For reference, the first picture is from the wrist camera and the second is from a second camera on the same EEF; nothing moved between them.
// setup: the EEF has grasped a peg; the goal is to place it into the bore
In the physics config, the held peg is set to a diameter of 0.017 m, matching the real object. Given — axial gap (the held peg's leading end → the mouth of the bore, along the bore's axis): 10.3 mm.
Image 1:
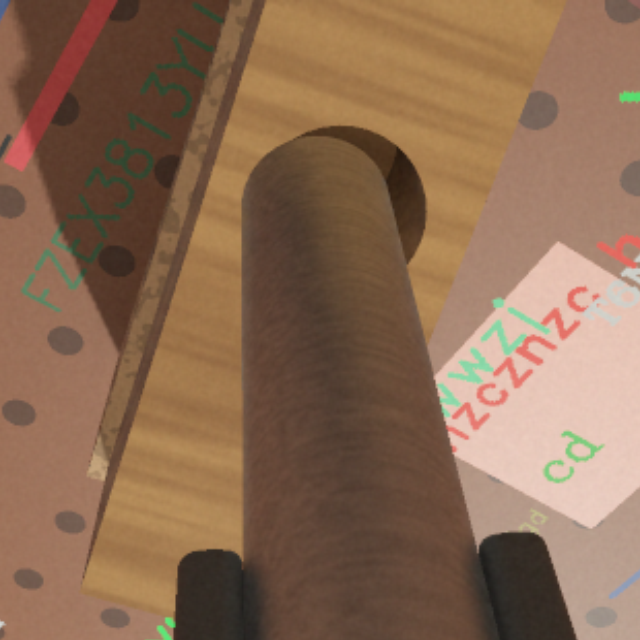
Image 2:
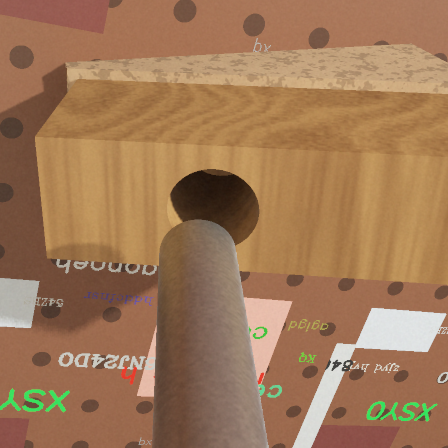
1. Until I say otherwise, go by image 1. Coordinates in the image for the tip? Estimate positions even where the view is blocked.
[314, 203]
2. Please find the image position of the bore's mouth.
[339, 214]
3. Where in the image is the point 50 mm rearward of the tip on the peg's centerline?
[342, 420]
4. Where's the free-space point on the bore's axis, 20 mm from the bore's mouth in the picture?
[348, 261]
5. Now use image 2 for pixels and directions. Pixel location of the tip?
[197, 250]
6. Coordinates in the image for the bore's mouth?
[212, 210]
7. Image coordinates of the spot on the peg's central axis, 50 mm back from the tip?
[207, 407]
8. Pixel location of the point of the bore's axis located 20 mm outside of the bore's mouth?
[207, 257]
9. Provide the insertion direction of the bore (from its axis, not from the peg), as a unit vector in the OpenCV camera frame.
[0.11, -0.48, 0.87]
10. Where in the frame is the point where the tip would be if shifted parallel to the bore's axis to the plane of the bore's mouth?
[200, 226]
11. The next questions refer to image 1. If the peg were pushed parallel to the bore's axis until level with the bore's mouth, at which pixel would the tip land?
[311, 182]
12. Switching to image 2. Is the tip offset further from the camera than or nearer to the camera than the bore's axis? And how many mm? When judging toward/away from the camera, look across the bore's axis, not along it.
further, 4.7 mm
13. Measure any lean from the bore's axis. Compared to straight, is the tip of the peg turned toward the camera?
No
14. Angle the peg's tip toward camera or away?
toward
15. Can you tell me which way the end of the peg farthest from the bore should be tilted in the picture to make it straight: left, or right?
Left
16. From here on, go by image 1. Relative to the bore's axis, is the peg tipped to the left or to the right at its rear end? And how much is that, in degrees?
right, 1 degree
